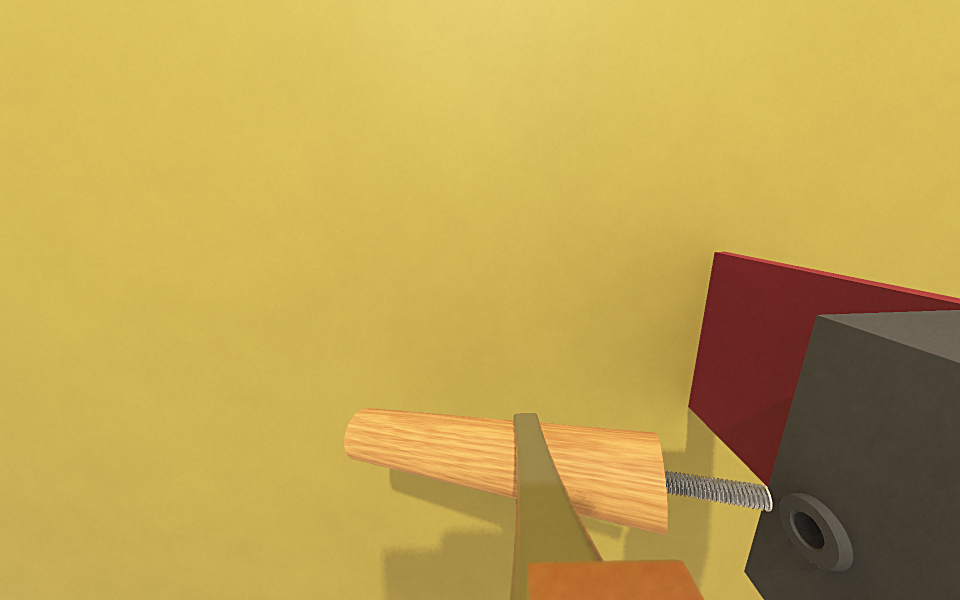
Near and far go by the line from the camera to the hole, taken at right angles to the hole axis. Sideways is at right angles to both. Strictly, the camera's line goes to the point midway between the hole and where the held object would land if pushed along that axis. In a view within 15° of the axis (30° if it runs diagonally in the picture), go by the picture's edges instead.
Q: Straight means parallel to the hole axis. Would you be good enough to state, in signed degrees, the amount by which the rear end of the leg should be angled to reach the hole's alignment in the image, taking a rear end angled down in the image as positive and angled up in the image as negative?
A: +11°
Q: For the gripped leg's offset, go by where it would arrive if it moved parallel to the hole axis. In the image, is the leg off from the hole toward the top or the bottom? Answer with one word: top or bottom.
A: top
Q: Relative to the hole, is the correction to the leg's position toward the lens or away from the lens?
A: Toward the lens
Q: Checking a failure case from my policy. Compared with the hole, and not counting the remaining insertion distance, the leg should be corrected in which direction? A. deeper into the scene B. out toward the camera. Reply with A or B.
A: B
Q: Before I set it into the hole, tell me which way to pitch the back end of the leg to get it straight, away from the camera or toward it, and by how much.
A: Toward the camera by 16°
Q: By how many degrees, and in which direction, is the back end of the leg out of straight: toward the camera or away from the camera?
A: 16°, away from the camera
